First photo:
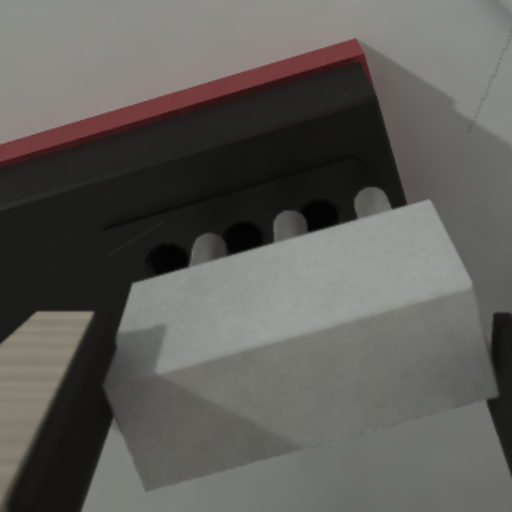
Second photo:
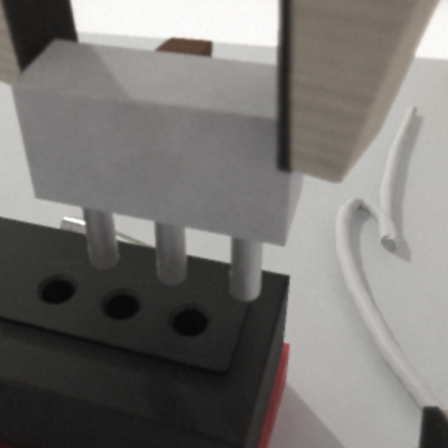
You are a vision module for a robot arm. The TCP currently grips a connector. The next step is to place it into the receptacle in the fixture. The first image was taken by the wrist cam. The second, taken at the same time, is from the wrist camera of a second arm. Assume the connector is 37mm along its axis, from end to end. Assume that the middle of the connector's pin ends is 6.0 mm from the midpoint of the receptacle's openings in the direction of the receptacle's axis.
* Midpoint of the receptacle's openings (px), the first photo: (244, 242)
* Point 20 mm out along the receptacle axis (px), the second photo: (110, 214)
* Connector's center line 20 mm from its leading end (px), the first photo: (296, 301)

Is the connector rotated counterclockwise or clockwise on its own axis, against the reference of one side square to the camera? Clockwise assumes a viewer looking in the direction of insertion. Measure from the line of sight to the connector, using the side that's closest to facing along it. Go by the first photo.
Counterclockwise
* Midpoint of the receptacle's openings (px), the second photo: (121, 303)
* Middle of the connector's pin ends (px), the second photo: (172, 274)
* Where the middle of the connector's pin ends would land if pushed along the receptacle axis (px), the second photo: (173, 298)
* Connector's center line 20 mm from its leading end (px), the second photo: (166, 177)

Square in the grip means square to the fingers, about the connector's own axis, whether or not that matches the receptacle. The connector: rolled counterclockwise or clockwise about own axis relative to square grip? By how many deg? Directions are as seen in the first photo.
16° counterclockwise
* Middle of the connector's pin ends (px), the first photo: (290, 225)
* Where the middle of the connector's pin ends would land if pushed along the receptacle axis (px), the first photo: (288, 207)

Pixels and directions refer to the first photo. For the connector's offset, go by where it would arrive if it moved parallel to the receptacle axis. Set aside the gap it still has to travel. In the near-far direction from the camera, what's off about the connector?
It's too near the camera.

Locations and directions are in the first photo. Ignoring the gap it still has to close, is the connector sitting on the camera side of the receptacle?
Yes
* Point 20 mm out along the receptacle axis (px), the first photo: (241, 316)

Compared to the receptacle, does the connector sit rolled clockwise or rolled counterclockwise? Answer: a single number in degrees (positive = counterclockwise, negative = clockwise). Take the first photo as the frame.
0

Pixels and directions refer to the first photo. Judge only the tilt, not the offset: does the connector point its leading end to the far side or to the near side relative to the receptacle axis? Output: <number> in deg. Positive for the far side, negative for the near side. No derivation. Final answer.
0
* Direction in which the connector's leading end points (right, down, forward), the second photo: [0.06, 0.77, 0.63]
